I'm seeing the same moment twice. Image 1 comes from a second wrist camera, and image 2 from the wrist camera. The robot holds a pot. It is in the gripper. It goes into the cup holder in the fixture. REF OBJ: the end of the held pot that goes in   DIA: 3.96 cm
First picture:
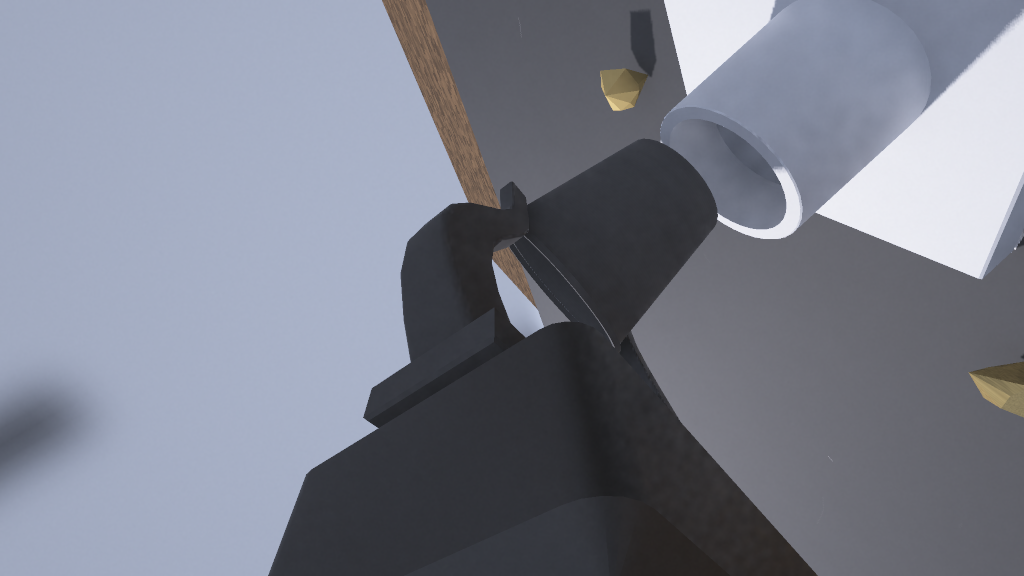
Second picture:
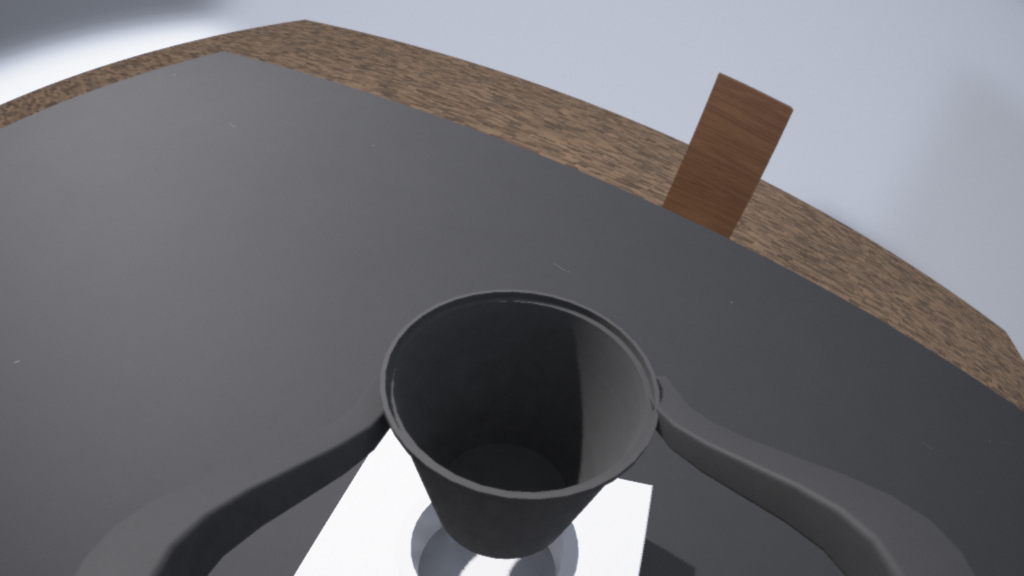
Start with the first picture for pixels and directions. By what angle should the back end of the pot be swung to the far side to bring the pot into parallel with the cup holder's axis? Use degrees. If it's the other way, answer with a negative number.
2.8
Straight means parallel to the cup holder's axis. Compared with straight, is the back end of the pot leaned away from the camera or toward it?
Toward the camera
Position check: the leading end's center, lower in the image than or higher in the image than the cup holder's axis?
higher
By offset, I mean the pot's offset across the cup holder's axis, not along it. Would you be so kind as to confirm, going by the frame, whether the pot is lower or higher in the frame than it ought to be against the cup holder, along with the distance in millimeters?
Higher, 9.1 mm
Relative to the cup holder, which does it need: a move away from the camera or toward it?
toward
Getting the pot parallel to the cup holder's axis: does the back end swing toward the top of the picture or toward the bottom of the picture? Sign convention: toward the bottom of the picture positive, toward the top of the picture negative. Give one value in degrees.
1.4
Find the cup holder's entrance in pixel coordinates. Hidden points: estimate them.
(722,176)
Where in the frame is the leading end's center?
(670,187)
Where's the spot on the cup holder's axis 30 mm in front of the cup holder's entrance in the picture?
(655,238)
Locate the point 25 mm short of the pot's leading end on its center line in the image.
(615,234)
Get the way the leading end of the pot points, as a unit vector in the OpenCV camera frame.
[0.76, -0.65, 0.07]
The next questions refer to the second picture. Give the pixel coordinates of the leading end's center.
(503,497)
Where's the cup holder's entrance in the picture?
(487,544)
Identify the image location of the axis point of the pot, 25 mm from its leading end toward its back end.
(511,449)
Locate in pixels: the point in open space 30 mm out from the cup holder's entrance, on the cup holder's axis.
(487,494)
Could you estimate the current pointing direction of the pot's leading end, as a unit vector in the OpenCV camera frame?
[-0.09, 0.80, 0.59]
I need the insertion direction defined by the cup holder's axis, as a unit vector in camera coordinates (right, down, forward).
[-0.04, 0.82, 0.57]
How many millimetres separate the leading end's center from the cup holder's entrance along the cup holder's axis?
12.3 mm
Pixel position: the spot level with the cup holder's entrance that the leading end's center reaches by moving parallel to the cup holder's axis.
(502,516)
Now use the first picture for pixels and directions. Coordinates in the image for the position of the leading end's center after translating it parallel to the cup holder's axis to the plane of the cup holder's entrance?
(696,163)
